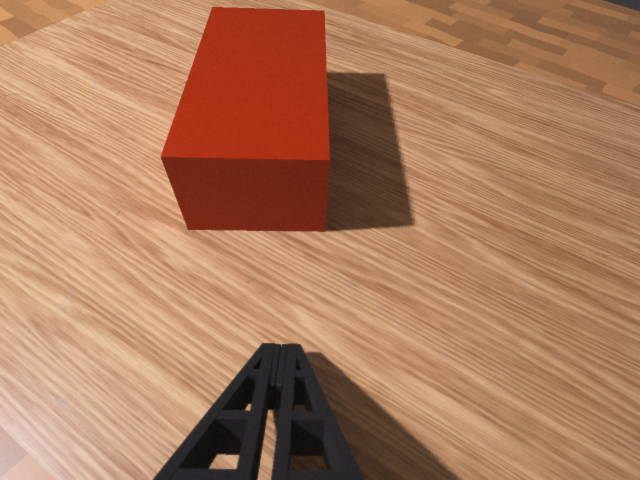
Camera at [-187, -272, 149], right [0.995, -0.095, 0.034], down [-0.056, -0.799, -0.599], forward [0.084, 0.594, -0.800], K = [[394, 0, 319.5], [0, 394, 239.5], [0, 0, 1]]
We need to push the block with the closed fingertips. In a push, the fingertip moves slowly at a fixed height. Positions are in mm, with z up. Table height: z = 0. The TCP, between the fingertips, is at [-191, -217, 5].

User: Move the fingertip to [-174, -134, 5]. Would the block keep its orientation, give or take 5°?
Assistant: No
